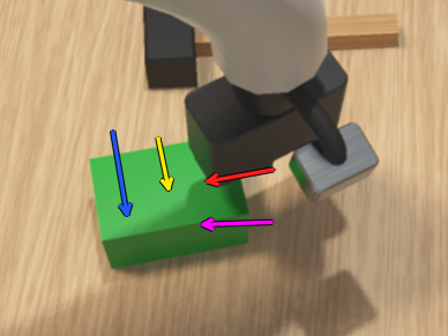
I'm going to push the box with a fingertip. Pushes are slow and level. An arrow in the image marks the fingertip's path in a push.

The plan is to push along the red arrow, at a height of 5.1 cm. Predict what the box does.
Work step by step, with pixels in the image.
The push goes from (272, 169) to (207, 181).
In the image, it goes mostly left.
The center of mass is at (170, 202). Projected to the push's height, it's at (168, 190).
The push's line passes through the center of mass.
Pushing left, through the center of mass, slides it with almost no turn.
Answer: It slides along with almost no turn.
